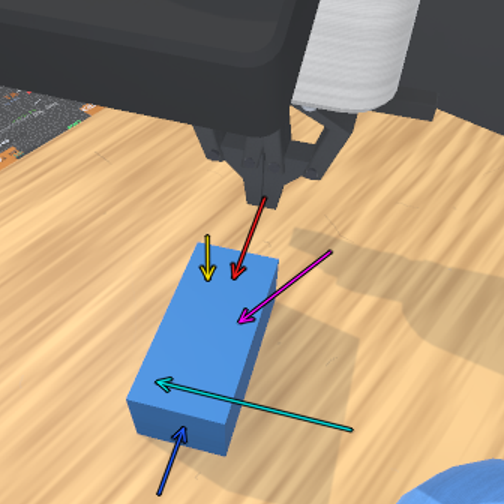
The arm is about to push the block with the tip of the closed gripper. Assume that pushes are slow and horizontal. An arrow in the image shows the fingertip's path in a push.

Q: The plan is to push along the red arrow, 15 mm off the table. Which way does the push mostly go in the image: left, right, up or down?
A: down

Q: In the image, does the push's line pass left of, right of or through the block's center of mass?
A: Through it

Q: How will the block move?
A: It slides along with almost no turn.
